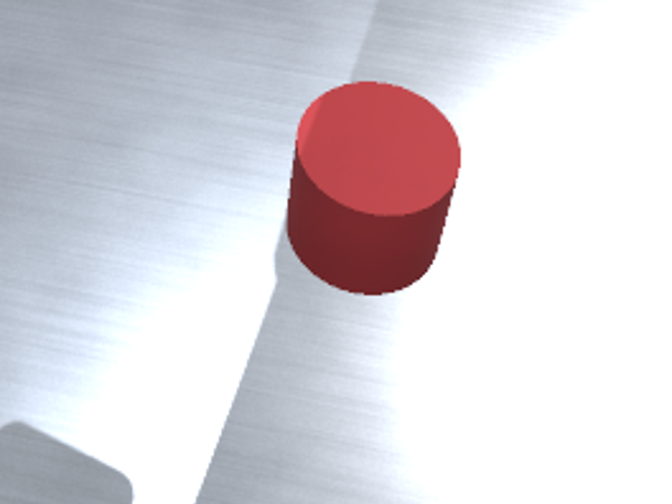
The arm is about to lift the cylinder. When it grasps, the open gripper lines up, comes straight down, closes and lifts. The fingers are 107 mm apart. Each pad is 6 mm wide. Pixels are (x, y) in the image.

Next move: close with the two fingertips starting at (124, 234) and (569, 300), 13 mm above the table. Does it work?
No.
